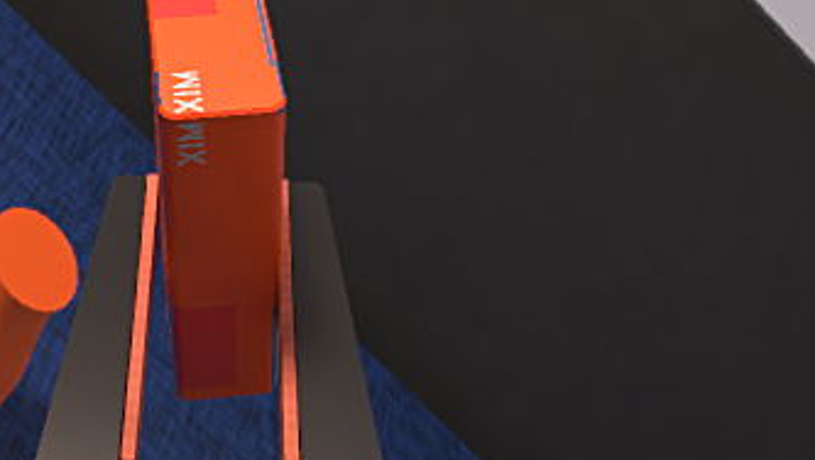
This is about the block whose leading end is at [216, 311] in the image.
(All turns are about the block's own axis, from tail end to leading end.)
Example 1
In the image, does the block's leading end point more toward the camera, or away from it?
away

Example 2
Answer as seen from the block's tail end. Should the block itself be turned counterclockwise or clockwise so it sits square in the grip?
clockwise

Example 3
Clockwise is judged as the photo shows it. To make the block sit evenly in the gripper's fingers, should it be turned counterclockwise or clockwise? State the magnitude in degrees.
clockwise, 7.4°

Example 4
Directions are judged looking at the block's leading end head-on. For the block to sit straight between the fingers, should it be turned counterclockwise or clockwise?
counterclockwise
